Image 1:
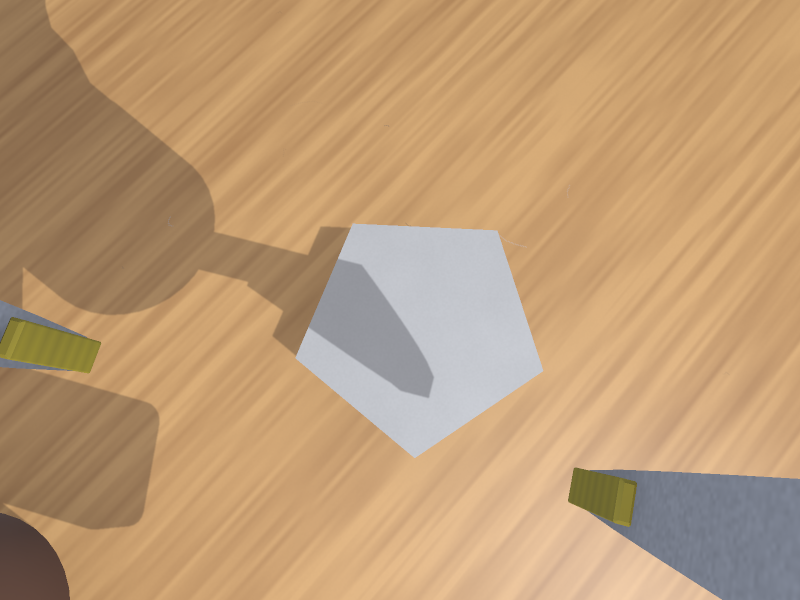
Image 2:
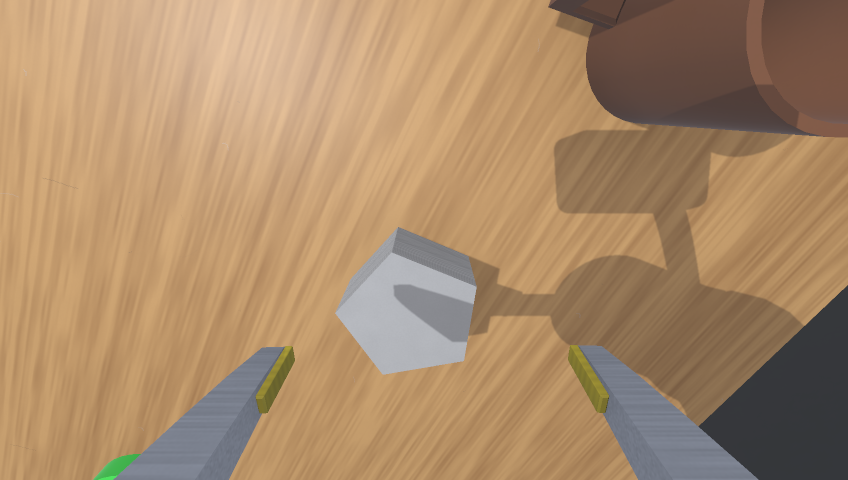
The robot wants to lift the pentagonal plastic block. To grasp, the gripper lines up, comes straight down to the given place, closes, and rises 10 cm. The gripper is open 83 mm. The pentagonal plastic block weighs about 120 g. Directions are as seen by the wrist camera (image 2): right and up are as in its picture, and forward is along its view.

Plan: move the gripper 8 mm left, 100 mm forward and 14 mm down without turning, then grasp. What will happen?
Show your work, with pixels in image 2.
Open fingertips: (344, 322) and (485, 321)
Their height above the table: 16 mm
Way in: clear.
The fingers overlap it by 23 mm from their tips.
Width at the pads: 57 mm
Once gripped, the pads press on it about 20° from head-on.
Weight: about 120 g
Center of mass: (411, 300), 16 mm horizontally from the middle of where it's gripped
The pads can hold that.
Answer: It's held firmly, and lifts cleanly.
